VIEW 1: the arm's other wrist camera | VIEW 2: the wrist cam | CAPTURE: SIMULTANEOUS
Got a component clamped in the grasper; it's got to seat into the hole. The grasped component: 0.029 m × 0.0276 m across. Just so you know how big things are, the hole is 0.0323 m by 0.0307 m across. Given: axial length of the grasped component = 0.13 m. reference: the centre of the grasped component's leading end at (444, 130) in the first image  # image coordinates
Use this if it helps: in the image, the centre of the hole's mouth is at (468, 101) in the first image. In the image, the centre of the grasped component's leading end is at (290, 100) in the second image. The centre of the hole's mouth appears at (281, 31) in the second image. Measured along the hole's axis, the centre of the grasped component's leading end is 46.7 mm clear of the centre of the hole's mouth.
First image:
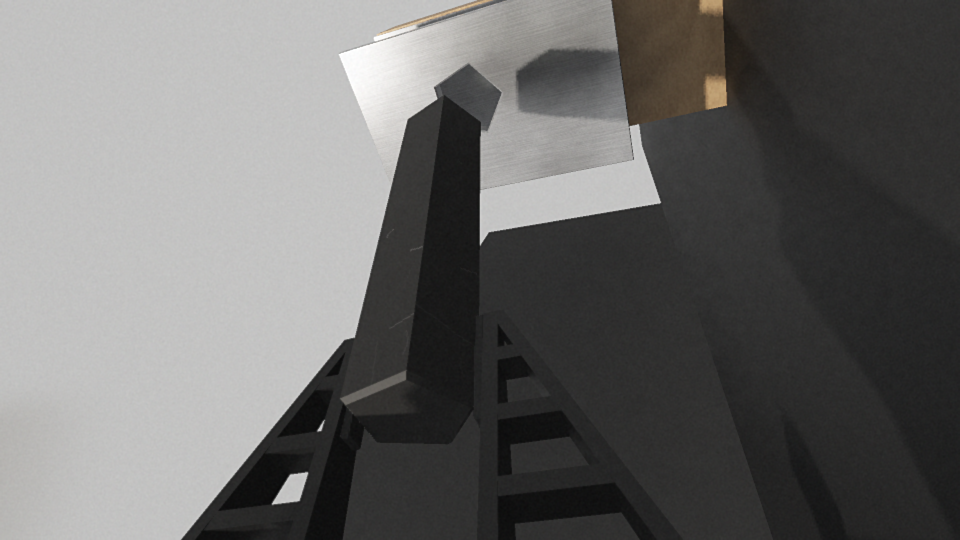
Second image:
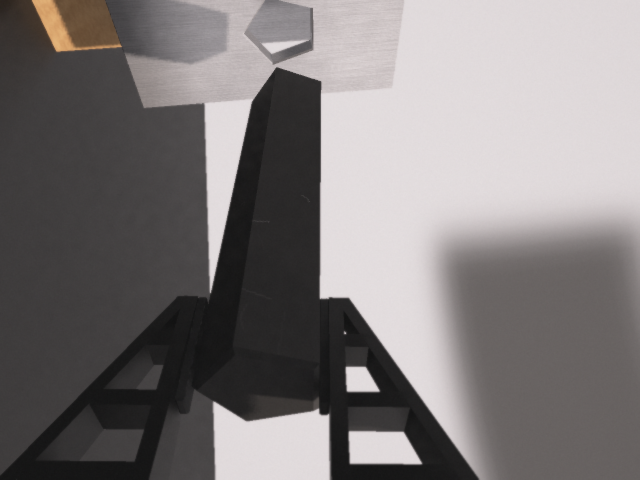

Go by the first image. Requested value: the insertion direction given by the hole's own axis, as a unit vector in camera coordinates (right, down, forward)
[0.18, -0.54, 0.82]

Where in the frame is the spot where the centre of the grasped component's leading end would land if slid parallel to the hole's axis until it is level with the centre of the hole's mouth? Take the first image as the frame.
(468, 99)

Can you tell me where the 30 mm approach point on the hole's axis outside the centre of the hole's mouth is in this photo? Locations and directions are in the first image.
(453, 119)

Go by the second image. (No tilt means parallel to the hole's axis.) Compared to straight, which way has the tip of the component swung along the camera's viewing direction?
Away from the camera

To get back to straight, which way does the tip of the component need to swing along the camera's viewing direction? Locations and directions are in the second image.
Toward the camera

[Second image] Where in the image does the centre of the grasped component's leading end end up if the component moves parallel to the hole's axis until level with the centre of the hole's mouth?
(281, 33)

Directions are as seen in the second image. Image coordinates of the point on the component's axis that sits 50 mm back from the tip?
(282, 173)

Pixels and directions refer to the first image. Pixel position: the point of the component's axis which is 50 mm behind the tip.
(435, 201)

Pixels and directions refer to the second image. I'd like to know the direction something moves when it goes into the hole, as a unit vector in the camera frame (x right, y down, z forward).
[-0.12, -0.81, 0.58]

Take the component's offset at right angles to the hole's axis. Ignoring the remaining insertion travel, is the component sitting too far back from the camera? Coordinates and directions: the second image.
Yes.

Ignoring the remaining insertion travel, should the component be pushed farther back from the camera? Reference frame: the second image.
No.

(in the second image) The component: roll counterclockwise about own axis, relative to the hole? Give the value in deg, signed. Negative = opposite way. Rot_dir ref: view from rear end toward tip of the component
-1

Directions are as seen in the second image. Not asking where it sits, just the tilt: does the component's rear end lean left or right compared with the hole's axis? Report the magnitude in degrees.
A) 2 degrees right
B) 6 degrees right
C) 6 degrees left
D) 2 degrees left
C

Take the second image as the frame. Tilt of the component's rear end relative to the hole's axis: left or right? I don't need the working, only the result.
Left
